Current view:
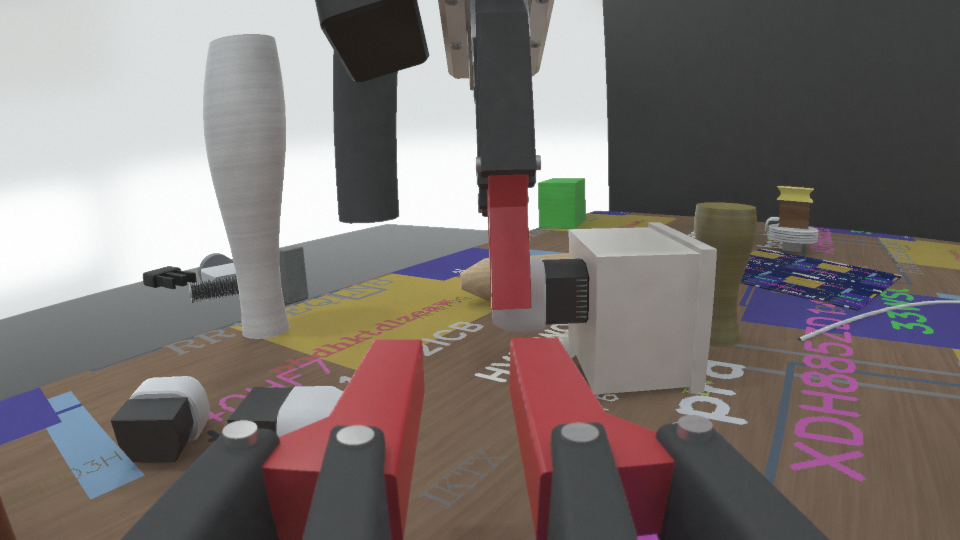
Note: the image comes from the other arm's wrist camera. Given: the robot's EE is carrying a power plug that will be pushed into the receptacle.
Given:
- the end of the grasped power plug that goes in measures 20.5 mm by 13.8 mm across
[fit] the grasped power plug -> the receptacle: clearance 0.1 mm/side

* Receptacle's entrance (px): (584, 292)
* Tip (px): (584, 292)
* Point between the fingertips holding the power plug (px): (509, 310)
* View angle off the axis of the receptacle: 79°
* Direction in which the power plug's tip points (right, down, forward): [1.00, -0.04, 0.00]
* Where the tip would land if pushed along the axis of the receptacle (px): (584, 292)
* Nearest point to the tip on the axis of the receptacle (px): (584, 292)
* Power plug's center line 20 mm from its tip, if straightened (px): (525, 295)
